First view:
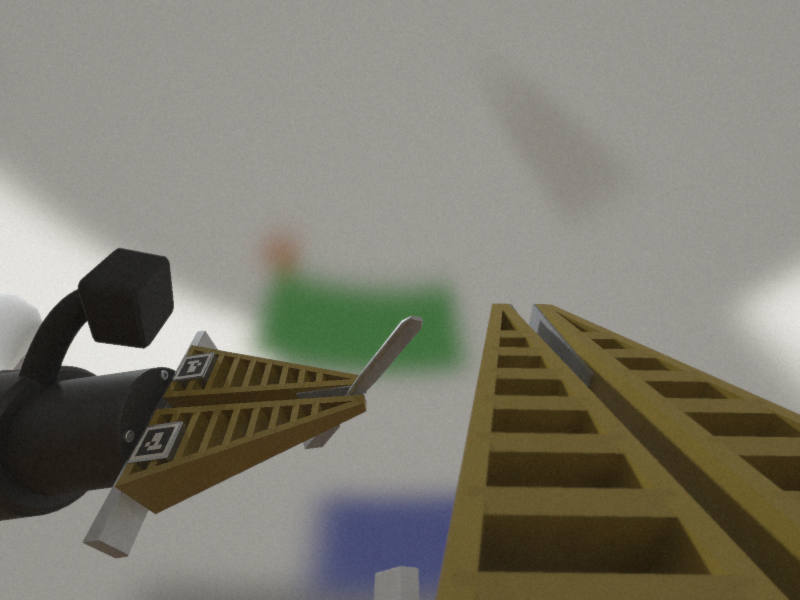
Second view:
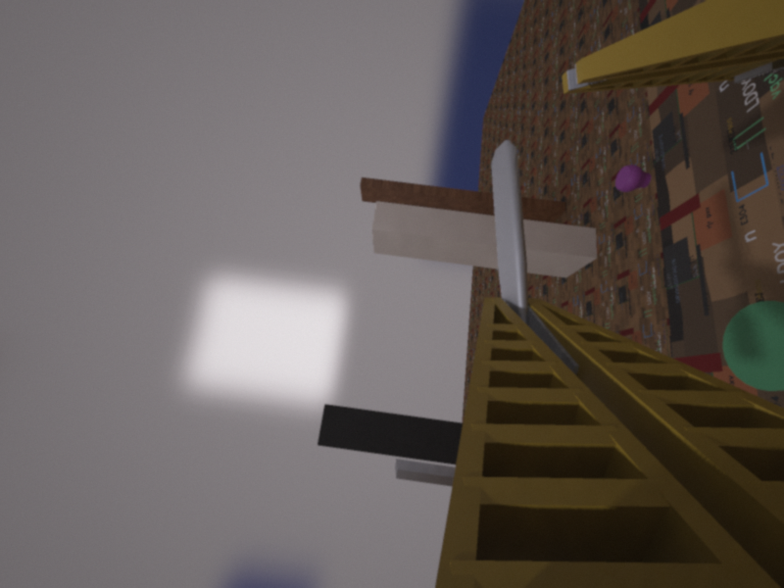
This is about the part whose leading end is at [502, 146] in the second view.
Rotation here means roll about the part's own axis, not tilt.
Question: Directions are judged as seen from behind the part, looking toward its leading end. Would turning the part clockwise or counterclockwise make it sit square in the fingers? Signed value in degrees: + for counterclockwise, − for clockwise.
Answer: 19.0

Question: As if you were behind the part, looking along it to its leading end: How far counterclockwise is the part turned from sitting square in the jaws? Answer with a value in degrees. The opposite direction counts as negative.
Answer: -19.0
